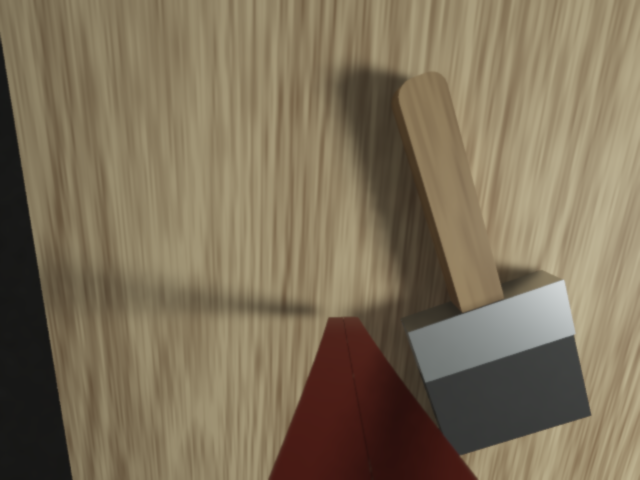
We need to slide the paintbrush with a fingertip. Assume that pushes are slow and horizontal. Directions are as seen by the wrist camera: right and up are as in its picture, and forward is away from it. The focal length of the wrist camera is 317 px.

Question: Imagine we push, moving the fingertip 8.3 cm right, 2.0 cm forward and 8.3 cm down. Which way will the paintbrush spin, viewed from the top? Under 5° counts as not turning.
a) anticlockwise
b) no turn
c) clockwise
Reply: a

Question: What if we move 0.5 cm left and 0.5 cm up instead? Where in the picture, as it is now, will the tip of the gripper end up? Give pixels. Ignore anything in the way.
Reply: [330, 310]

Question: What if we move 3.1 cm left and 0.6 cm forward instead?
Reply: [273, 318]
